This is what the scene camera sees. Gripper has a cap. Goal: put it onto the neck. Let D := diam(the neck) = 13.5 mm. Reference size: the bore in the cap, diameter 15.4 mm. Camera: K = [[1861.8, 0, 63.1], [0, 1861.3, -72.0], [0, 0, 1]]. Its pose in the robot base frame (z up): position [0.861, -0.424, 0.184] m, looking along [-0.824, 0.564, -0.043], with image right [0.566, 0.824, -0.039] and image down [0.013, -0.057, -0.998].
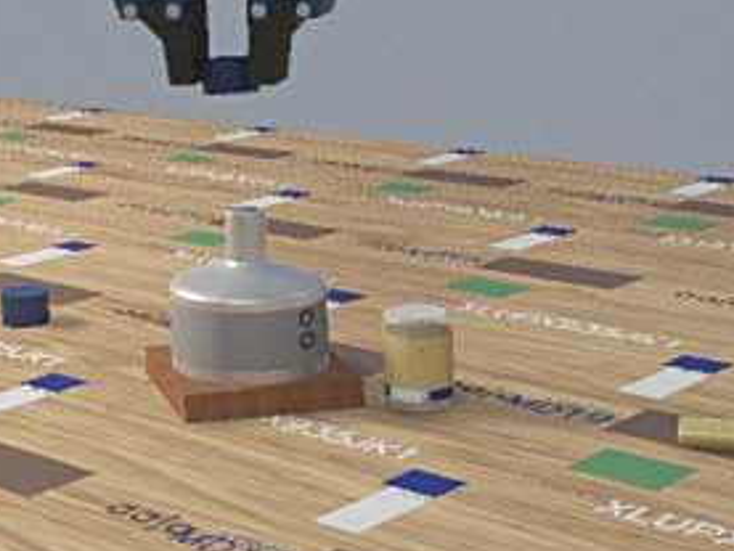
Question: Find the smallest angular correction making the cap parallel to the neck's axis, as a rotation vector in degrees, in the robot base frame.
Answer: [5, 8, 0]

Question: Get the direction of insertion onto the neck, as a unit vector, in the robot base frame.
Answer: [0.00, 0.00, -1.00]

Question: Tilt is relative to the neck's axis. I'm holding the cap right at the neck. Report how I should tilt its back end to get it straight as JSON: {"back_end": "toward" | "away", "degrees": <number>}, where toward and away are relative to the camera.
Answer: {"back_end": "toward", "degrees": 9.8}

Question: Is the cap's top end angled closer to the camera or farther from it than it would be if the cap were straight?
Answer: It's angled farther from the camera.

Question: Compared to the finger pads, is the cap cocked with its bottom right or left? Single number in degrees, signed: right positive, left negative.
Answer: 3.7

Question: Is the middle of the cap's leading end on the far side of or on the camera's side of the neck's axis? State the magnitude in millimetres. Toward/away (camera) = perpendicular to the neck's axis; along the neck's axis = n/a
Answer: Hard to tell from this view: somewhere between 2.0 mm to the camera's side and 17.0 mm to the far side. A closer look or another angle would help.

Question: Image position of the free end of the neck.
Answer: (245, 209)

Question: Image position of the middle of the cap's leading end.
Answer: (231, 93)

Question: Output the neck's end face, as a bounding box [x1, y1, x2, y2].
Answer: [224, 205, 265, 213]

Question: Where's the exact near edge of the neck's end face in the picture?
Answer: (245, 213)

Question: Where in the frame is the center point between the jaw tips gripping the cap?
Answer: (229, 81)

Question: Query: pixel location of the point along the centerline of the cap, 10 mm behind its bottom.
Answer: (229, 63)

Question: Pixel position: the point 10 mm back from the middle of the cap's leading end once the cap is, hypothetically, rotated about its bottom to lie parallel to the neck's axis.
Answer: (230, 64)

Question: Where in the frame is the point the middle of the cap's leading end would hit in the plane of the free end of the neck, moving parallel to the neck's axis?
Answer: (235, 205)
